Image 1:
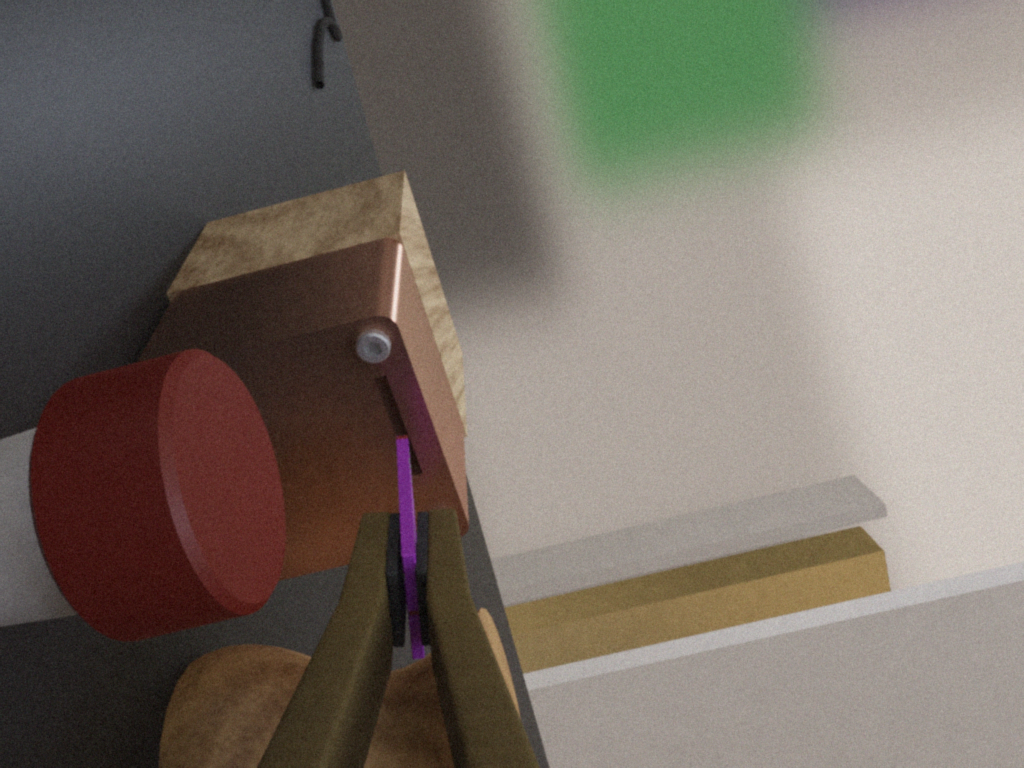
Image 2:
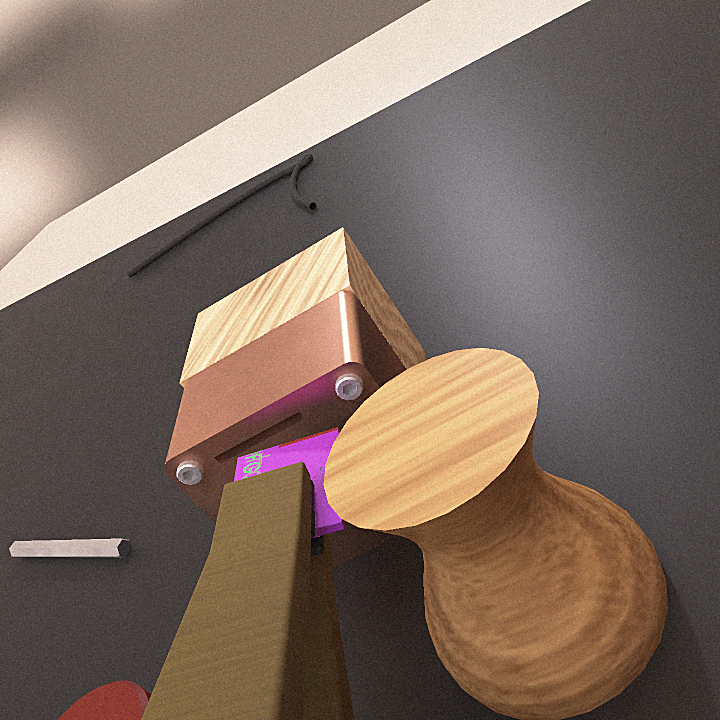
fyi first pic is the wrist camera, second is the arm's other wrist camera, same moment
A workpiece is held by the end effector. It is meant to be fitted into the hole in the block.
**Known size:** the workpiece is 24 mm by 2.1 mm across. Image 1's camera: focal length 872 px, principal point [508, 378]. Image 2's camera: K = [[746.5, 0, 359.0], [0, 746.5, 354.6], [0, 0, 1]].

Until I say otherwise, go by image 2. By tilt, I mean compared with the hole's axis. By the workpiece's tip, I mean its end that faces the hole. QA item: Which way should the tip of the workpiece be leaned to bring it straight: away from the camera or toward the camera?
The tip should be leaned 3° toward the camera.

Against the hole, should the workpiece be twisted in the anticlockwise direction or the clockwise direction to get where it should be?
anticlockwise

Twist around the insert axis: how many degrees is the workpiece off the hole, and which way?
13°, clockwise

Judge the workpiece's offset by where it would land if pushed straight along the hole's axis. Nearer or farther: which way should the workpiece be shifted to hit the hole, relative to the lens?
Farther

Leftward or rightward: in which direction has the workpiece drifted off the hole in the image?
Rightward

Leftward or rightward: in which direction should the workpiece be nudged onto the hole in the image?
Leftward
